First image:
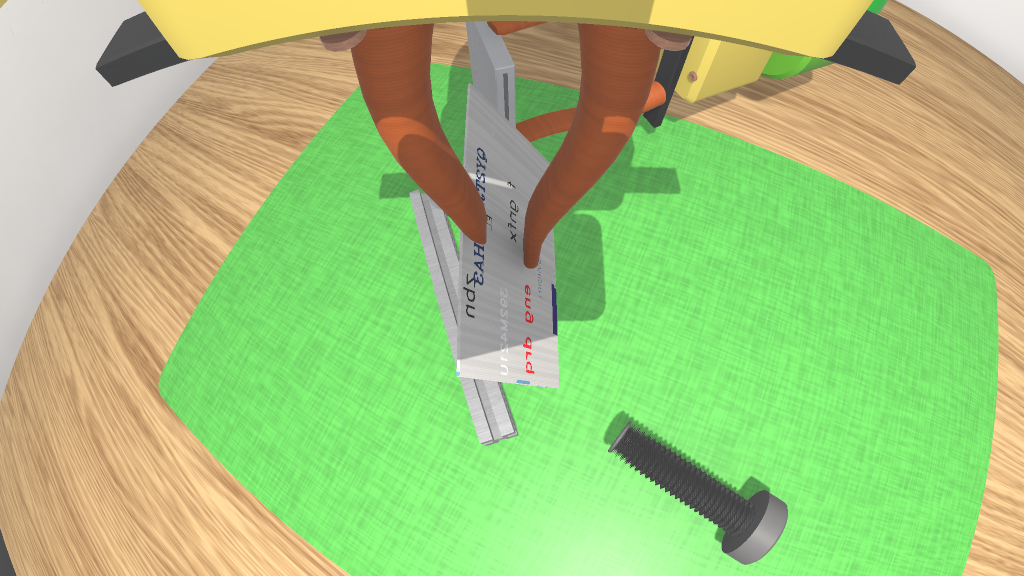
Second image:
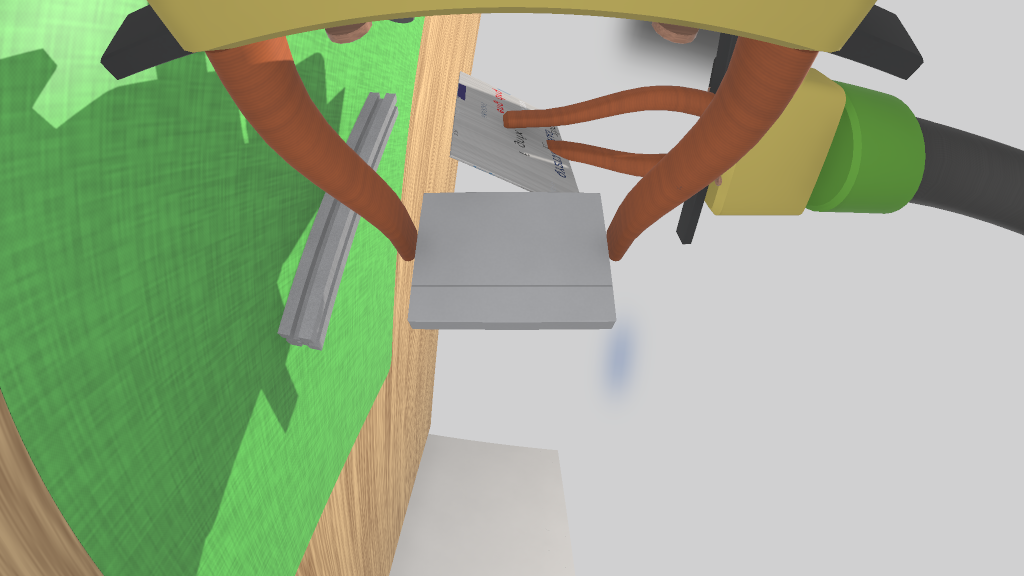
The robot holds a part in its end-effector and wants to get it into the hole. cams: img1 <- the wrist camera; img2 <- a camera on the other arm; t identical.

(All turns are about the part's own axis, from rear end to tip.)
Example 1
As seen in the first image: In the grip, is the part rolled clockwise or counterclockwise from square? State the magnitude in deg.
Counterclockwise, 31°
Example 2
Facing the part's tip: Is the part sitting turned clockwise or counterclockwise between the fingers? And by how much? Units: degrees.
Clockwise, 31°
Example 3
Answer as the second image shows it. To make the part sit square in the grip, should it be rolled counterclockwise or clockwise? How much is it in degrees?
Counterclockwise, 31°
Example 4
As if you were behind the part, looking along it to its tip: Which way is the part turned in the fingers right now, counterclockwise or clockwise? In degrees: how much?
Counterclockwise, 31°
